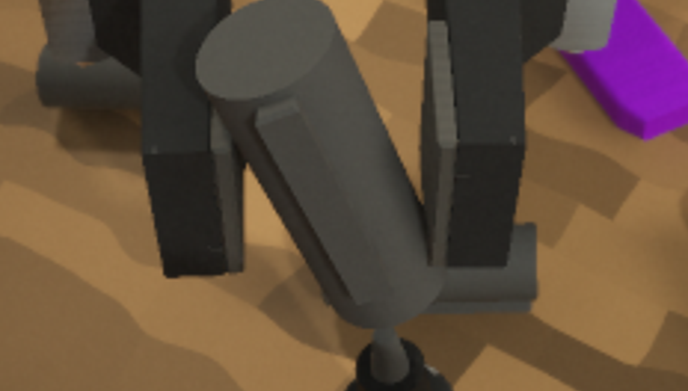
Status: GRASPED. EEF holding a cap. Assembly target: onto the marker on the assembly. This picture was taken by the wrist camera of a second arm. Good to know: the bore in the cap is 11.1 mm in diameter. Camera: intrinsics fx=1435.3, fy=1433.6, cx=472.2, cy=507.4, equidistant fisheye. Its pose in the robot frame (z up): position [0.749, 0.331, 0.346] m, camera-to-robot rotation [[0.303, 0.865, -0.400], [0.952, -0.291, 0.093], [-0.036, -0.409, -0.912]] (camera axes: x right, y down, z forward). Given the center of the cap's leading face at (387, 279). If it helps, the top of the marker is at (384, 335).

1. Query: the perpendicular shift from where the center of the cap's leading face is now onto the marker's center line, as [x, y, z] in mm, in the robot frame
[-0.4, -1.5, 0.0]
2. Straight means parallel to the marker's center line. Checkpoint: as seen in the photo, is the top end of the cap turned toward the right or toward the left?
left
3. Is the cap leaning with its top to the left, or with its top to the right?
Top to the left
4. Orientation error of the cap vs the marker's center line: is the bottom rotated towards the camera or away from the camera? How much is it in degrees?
6 deg towards
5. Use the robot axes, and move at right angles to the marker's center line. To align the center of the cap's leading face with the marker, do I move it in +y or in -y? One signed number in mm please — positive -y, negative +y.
1.5
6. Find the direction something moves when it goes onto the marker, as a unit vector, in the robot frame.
[0.00, 0.00, -1.00]
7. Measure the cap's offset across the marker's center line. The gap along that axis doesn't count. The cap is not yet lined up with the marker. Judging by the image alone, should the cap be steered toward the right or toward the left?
Toward the left
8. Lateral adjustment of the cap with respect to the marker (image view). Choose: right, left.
Left
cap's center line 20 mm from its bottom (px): (332, 174)
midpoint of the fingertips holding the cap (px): (334, 212)
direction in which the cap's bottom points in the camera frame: [0.26, 0.46, 0.85]
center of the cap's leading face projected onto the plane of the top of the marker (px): (396, 334)
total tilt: 14 deg
